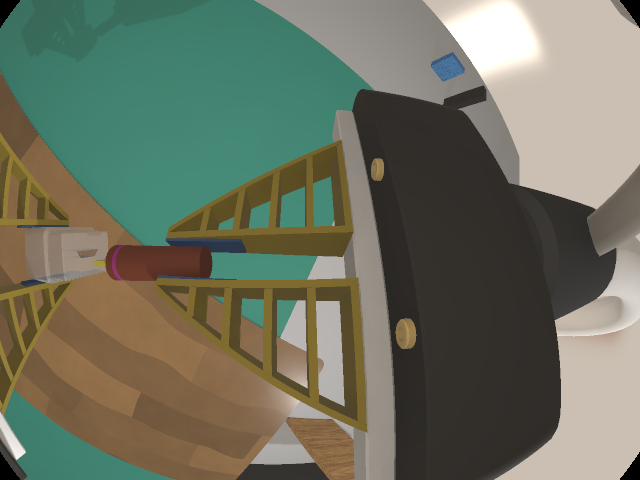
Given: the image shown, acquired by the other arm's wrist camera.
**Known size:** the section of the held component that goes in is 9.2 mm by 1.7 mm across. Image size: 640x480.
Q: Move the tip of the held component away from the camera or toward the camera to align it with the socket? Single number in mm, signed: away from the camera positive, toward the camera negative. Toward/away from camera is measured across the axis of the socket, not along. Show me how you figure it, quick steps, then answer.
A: Leading end at [102, 262], socket at [87, 253]
Gap along the axis ≈ 6.6 mm
Pushed straight in, it lands at [88, 261]
Its miss has a component of 0.9 px away from the camera
Scale that way ≈ 2.18 px/mm
Offset = 0.9 / 2.18 = 0.4 mm
=> -0.4
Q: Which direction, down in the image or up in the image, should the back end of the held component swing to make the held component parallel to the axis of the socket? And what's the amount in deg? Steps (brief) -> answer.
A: Leading end at [102, 262]
30 mm back along its center line: [188, 263]
If it were straight, that would be at [188, 267]
The difference has a component of 3.8 px up in the image
At about 4.19 px/mm, that's 3.8 / 4.19 = 0.9 mm
Its back end leans asin(0.9 / 30) = 2° that way, so its leading end points down in the image
=> down, 2°
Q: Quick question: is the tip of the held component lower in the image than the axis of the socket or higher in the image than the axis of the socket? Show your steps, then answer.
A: Leading end at [102, 262], socket at [87, 253]
Gap along the axis ≈ 6.6 mm
Pushed straight in, it lands at [88, 261]
Its miss has a component of 7.6 px down in the image
Scale that way ≈ 3.43 px/mm
Offset = 7.6 / 3.43 = 2.2 mm
=> lower
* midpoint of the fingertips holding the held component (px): [167, 262]
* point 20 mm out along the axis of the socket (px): [134, 256]
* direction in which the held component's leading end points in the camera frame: [-0.99, 0.02, -0.12]
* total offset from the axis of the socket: 2.2 mm
